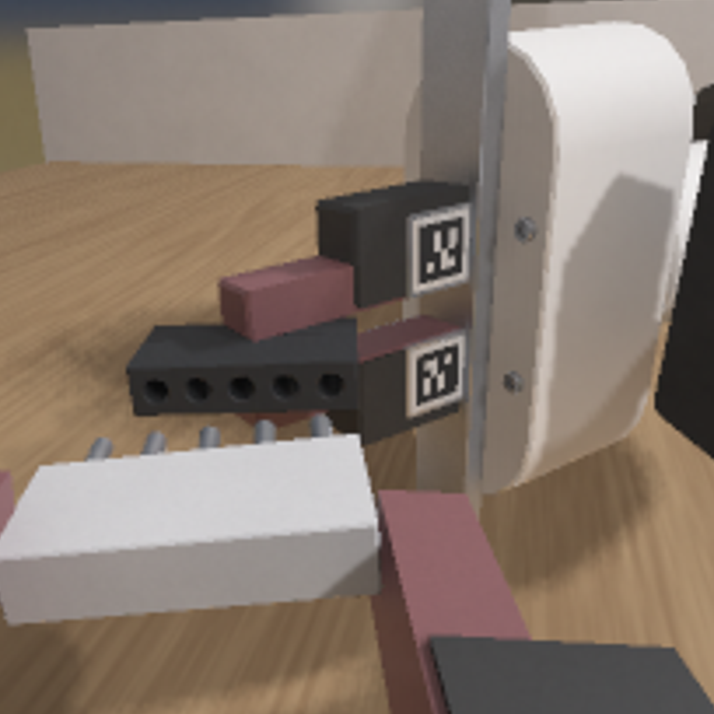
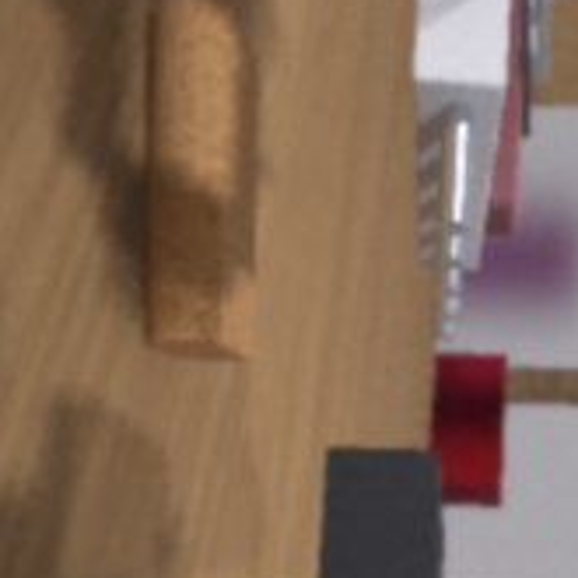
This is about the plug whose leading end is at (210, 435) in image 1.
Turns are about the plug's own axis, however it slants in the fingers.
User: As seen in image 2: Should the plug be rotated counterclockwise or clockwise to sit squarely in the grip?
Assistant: Counterclockwise
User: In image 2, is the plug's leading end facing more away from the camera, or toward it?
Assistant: Toward
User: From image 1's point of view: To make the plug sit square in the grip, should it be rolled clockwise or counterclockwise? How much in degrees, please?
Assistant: Clockwise, 9.8°
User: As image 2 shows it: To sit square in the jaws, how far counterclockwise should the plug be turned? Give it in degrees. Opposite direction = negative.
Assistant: 9.8
